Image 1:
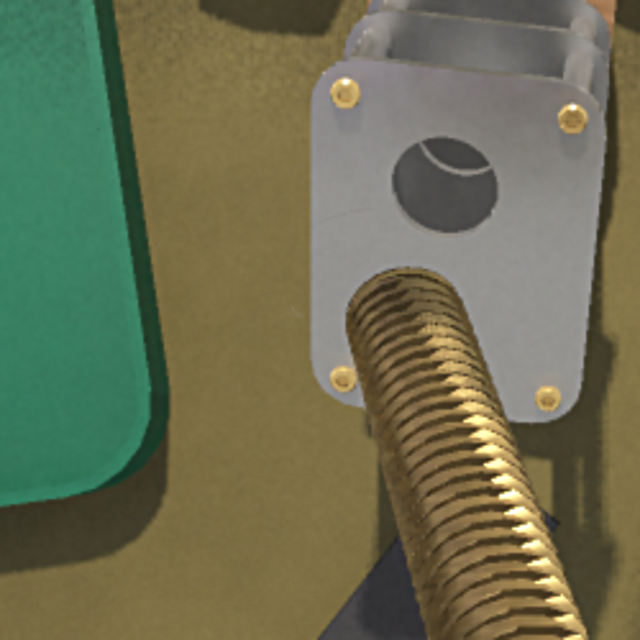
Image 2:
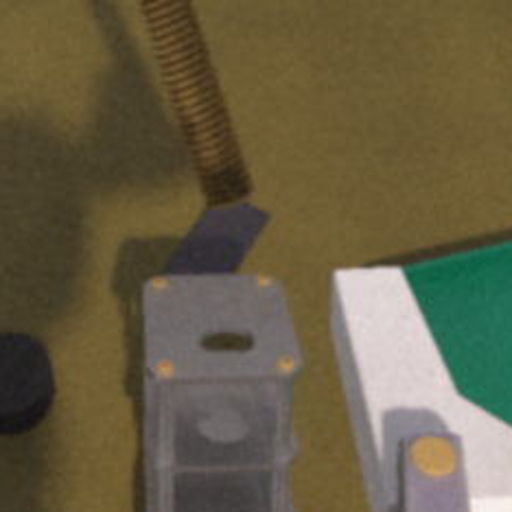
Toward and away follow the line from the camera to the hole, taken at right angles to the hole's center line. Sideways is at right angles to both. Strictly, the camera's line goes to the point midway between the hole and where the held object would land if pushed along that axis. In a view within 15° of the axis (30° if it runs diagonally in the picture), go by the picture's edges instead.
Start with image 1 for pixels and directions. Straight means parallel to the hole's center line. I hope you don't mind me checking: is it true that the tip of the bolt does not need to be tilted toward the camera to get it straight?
Yes
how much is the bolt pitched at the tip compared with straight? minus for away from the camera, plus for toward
+3°
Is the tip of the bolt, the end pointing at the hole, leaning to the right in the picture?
No
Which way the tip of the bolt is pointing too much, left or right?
It points too much to the left.
